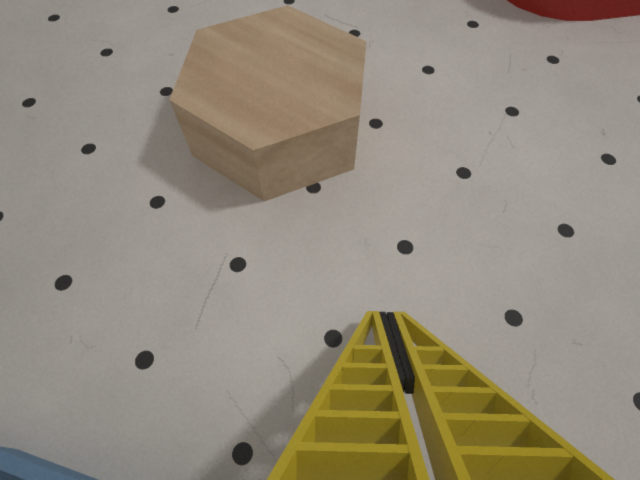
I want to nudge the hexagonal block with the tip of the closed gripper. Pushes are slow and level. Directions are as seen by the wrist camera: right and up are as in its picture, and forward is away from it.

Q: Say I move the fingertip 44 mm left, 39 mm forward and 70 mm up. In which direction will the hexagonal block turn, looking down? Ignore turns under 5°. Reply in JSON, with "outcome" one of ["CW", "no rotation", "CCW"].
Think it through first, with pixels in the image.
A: The push goes from [385, 318] to [259, 123].
In the image, it goes mostly up.
The center of mass is at [276, 100]. Projected to the push's height, it's at [278, 116].
The push's line passes left of the center of mass.
Pushing up, left of the center of mass, turns it clockwise.
Answer: {"outcome": "CW"}

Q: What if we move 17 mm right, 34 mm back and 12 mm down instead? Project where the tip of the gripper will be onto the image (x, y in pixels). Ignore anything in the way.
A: [481, 400]
